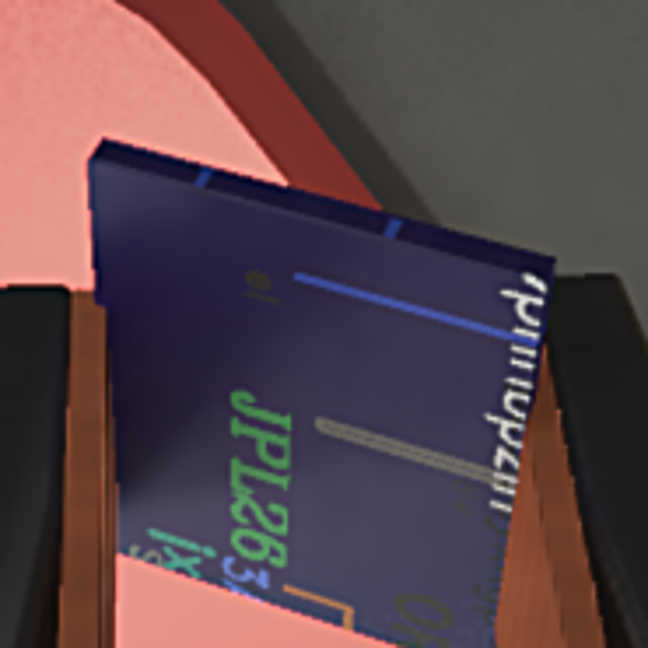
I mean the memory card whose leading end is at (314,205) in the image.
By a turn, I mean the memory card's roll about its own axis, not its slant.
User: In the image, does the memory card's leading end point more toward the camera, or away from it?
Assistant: Toward

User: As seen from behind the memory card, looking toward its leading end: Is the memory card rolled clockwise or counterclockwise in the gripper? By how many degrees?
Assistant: Counterclockwise, 23.7°
